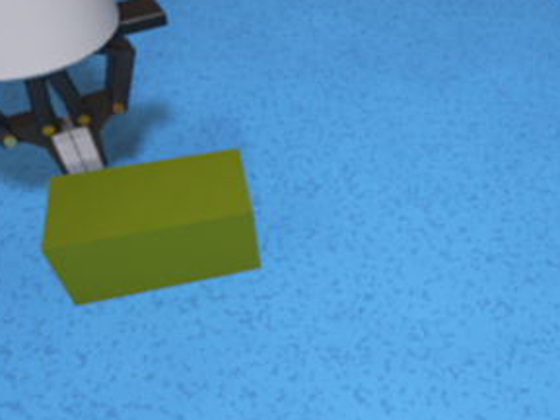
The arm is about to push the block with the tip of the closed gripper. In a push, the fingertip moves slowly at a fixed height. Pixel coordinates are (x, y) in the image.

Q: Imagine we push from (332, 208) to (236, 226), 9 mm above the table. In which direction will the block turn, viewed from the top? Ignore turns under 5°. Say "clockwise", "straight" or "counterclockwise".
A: straight
